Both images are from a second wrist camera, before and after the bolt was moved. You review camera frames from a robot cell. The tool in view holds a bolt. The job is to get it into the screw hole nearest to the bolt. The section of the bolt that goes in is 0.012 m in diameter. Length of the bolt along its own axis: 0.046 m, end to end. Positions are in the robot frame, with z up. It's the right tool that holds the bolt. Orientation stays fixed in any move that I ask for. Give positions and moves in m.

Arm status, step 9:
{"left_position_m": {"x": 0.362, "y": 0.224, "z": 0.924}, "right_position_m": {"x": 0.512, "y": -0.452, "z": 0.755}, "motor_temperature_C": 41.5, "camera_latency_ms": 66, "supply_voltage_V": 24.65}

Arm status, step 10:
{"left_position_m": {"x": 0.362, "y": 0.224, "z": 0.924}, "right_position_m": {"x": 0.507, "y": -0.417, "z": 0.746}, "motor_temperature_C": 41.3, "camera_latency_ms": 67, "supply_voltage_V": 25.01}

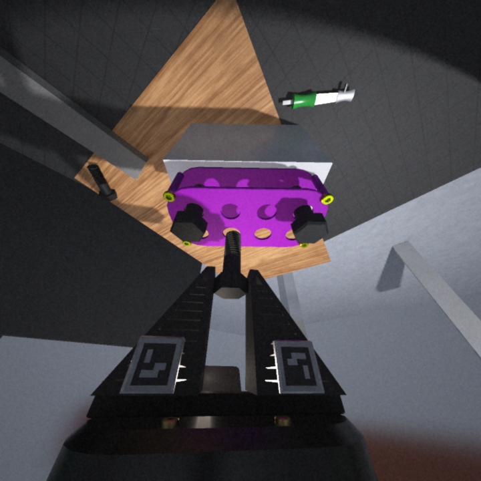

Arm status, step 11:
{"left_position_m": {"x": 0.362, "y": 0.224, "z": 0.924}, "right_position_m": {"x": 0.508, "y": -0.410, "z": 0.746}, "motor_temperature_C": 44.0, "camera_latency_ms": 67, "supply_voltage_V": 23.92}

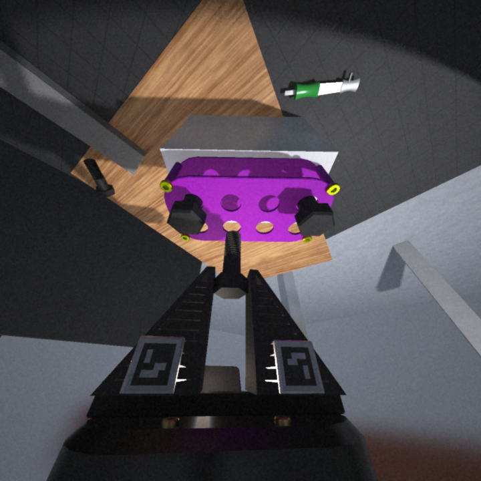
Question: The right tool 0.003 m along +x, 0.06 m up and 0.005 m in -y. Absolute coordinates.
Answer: {"x": 0.511, "y": -0.415, "z": 0.806}
